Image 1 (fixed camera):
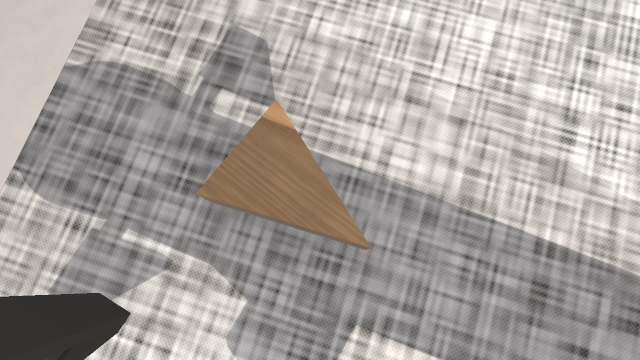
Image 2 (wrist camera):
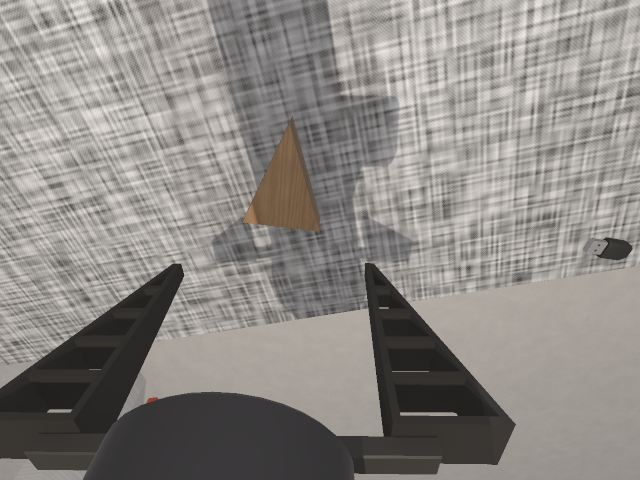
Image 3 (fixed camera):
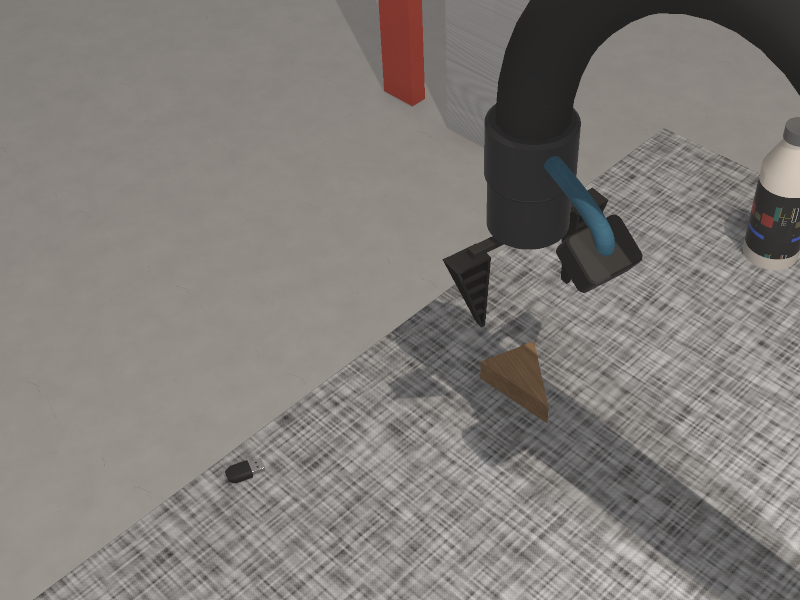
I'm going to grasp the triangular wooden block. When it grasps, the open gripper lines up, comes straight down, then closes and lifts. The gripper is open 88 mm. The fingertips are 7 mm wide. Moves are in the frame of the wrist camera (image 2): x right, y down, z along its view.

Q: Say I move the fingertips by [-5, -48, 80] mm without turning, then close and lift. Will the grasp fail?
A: Yes
